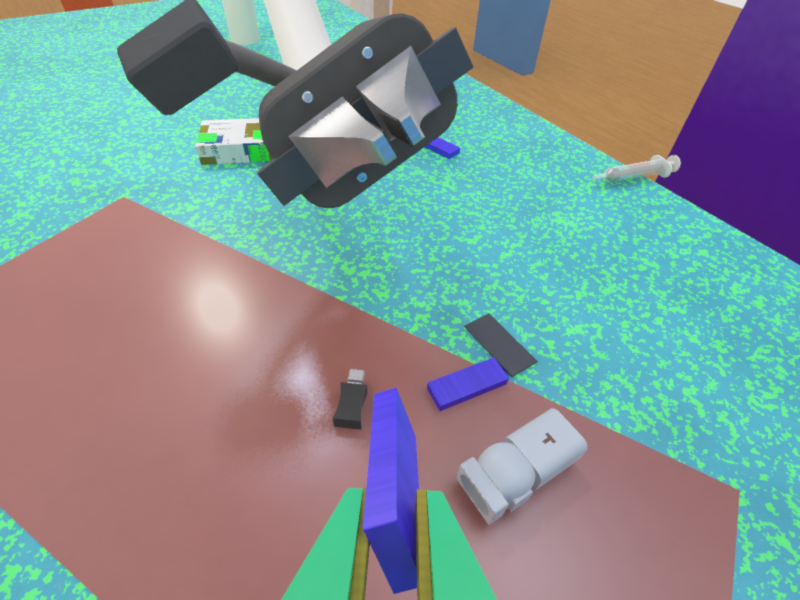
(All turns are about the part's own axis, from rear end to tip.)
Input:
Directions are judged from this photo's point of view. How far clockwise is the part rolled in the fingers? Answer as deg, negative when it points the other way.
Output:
-21
